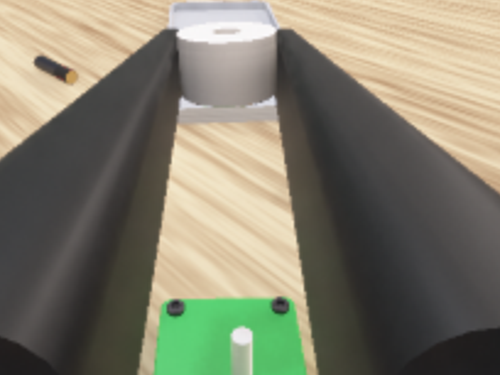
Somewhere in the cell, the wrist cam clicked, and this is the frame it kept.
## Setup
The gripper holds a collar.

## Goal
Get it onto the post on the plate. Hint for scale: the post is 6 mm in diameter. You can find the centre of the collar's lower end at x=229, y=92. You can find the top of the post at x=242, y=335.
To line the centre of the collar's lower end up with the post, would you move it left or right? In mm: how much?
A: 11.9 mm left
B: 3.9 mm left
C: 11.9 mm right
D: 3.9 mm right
D
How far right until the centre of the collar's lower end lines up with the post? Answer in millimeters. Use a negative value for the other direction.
3.9
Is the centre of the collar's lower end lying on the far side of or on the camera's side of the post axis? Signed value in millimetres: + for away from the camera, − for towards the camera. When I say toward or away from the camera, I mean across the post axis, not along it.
1.0
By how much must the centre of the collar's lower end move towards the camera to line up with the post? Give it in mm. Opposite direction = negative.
1.0
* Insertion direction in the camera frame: [0.00, 0.93, 0.36]
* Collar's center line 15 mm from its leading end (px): x=226, y=31
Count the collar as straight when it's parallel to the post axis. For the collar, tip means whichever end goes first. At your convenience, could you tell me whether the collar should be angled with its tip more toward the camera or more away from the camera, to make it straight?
Away
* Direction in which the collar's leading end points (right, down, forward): [0.04, 0.97, 0.25]
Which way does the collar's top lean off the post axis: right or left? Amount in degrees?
Left, 2.4°
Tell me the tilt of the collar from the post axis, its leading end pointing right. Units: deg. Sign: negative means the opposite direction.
2.4
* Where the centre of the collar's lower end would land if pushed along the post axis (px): x=228, y=332
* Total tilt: 7.5°
